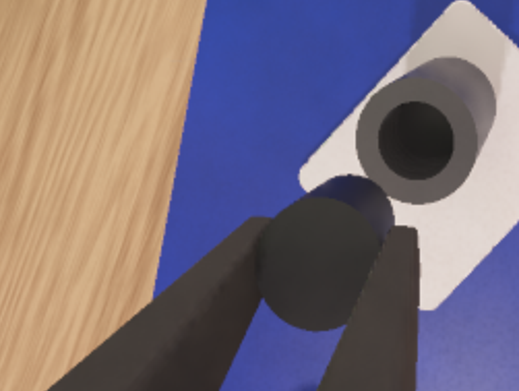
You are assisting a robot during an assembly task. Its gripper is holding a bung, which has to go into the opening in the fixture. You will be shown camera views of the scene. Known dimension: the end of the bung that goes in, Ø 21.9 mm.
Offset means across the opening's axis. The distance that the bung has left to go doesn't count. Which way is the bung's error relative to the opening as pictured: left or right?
Left
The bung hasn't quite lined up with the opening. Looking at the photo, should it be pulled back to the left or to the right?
It should be pulled back to the right.
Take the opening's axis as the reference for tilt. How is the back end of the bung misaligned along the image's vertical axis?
Tilted up
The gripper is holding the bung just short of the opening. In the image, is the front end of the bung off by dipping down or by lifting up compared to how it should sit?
down
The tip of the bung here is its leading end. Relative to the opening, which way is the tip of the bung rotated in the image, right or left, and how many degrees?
Left, 6 degrees
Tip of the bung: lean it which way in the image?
Right
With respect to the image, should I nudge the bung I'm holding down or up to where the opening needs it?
up
